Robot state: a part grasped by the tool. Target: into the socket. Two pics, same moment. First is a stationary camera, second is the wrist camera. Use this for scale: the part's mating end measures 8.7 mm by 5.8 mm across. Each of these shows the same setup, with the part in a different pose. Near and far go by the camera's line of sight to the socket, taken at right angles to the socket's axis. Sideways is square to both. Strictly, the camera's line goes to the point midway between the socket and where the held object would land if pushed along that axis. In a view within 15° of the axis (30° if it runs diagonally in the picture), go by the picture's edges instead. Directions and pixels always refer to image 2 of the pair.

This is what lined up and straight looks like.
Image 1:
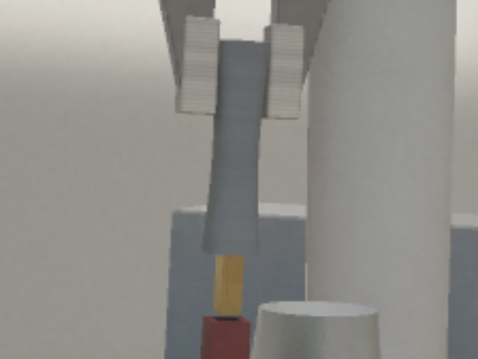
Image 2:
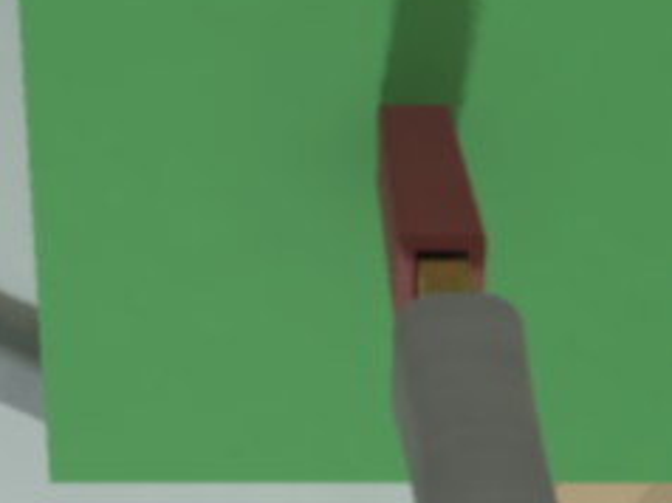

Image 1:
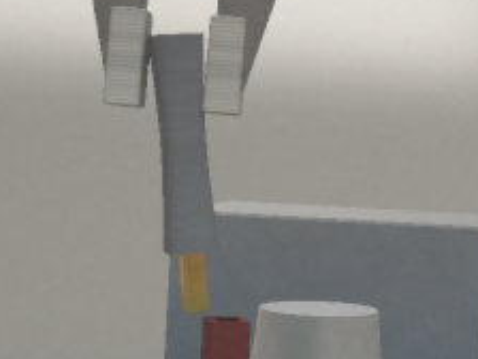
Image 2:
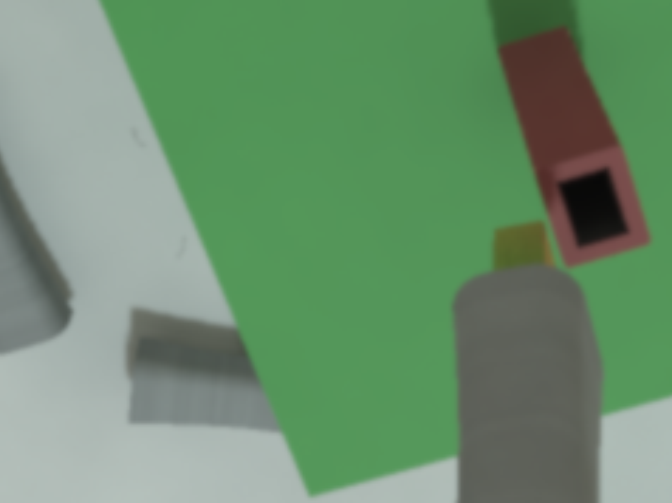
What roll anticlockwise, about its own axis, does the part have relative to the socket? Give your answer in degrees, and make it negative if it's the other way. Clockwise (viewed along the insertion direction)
-3
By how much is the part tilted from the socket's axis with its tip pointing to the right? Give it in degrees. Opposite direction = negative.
+8
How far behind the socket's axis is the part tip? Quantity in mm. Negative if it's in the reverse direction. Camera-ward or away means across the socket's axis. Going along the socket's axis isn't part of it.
+1.8
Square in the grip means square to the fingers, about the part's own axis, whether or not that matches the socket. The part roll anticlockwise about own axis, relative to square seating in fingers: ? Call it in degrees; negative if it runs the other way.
+17
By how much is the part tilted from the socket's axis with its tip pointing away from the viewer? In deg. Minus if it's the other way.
-2
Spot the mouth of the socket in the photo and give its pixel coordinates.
[593, 208]
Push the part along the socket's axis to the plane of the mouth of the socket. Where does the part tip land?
[524, 242]

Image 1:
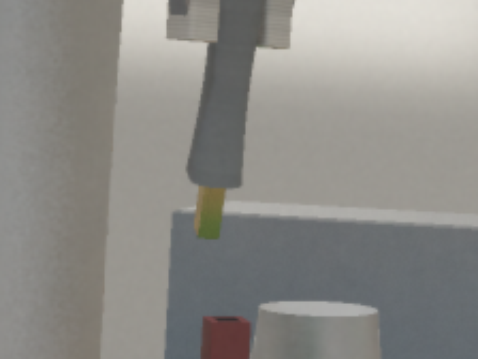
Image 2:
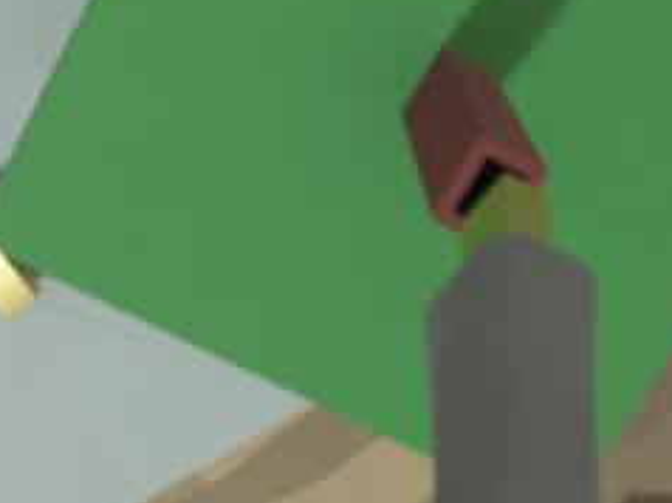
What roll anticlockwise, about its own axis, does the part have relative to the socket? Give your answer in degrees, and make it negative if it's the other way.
-3
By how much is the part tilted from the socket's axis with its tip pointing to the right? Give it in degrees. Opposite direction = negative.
+13
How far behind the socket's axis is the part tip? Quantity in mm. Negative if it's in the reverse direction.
-8.0
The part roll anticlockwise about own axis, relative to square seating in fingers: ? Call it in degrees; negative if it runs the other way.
-31
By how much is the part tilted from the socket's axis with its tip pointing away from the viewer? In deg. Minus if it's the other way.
-11
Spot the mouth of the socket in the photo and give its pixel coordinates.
[489, 194]
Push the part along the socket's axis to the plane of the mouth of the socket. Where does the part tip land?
[475, 139]

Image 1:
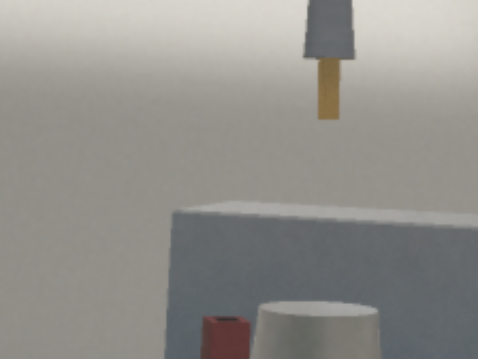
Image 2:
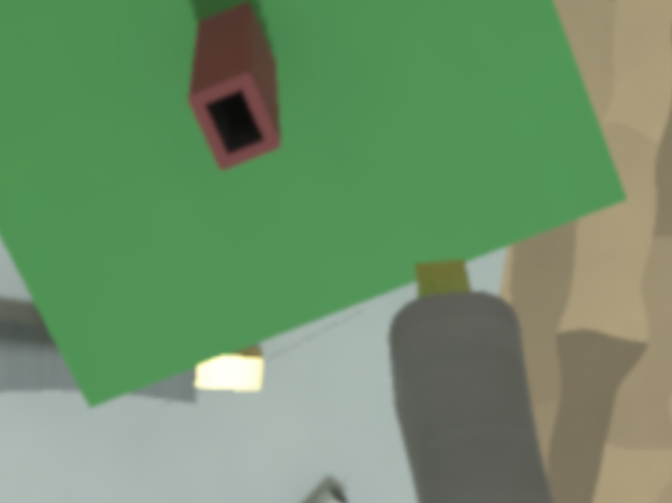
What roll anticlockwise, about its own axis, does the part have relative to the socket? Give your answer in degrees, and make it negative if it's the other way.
-17
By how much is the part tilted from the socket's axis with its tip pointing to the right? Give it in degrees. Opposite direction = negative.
+2
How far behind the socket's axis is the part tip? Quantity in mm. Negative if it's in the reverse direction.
+4.1
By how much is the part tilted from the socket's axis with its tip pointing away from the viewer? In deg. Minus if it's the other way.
-1
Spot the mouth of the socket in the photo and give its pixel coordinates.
[234, 122]
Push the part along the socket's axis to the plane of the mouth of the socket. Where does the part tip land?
[394, 126]

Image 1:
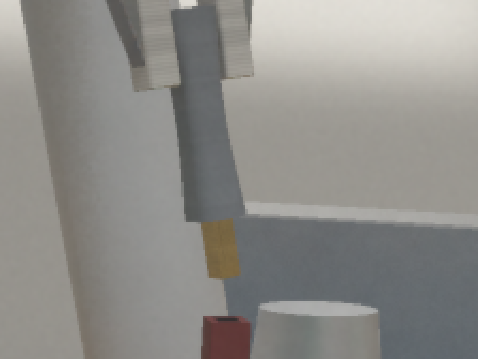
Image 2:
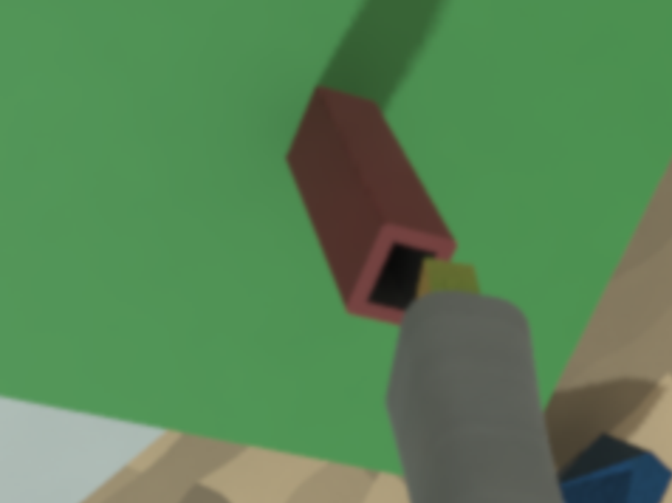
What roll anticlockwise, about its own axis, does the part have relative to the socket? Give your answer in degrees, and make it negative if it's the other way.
+12
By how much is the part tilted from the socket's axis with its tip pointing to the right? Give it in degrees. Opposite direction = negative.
+8
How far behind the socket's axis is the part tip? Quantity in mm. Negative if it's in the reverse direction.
-3.5
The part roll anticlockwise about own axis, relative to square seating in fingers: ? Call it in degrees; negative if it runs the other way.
-9
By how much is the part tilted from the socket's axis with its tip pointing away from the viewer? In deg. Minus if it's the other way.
+8
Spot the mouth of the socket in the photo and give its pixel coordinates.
[401, 277]
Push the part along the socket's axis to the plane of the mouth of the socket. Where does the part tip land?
[416, 243]
